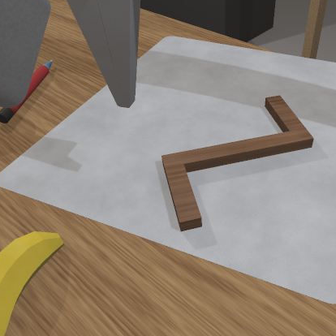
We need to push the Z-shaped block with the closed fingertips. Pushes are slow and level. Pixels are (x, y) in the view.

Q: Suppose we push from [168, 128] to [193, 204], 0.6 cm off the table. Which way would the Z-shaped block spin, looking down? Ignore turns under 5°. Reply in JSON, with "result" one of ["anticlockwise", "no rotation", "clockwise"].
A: {"result": "anticlockwise"}
